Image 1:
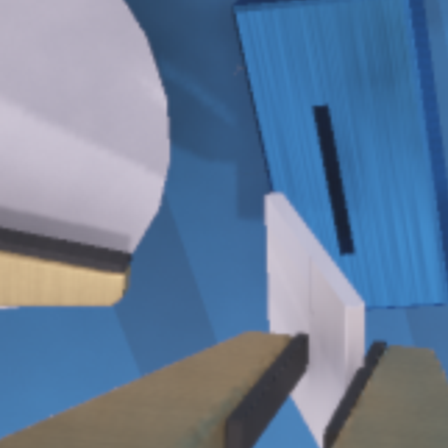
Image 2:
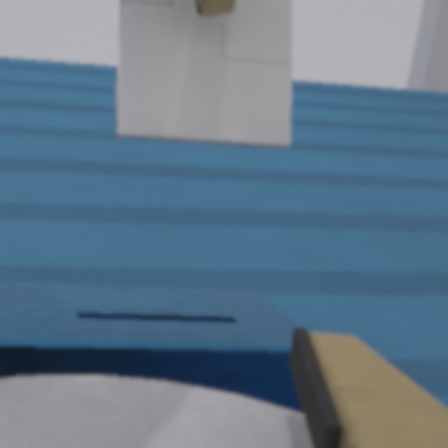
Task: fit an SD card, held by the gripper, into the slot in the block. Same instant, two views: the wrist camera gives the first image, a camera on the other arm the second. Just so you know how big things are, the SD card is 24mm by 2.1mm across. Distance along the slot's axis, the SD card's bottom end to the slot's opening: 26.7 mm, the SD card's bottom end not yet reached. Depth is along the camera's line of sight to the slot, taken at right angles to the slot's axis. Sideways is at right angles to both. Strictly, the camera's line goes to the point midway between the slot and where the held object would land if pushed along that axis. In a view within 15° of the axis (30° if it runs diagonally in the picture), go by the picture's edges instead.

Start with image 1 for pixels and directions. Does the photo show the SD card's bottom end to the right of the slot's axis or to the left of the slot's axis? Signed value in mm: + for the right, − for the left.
-2
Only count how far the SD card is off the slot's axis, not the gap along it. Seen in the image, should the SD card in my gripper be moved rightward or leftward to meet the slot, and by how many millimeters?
Rightward, 2 mm
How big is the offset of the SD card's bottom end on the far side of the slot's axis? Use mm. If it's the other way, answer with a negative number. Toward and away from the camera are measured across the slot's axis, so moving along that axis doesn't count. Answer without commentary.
3
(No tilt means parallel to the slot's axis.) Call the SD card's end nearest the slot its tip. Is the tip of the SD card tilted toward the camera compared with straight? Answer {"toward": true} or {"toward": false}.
{"toward": false}
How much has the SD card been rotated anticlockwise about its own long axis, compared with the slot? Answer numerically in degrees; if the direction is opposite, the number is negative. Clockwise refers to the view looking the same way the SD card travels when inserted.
-10
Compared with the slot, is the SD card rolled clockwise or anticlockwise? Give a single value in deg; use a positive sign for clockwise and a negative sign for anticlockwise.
10
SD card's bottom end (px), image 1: (275, 277)
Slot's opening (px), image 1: (334, 182)
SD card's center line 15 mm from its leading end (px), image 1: (308, 330)
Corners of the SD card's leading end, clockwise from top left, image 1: (265, 194), (281, 192), (284, 355), (269, 357)
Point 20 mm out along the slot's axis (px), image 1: (307, 241)
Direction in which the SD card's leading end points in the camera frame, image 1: [-0.40, -0.47, 0.79]
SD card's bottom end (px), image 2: (203, 142)
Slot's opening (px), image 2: (157, 317)
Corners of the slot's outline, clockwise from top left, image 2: (75, 312), (232, 316), (238, 322), (78, 318)
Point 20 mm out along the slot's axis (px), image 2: (176, 183)
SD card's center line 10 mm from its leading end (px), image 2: (204, 72)
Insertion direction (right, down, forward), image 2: [-0.12, 0.94, 0.32]
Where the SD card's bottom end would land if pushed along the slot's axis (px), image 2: (176, 326)
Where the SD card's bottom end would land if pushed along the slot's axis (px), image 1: (315, 195)
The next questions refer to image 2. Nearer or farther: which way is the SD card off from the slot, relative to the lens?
Nearer
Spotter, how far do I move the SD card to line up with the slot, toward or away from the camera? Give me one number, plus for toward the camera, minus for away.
-3 mm
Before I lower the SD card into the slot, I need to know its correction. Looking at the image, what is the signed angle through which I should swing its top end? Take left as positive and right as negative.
-6°
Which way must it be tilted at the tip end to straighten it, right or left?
left
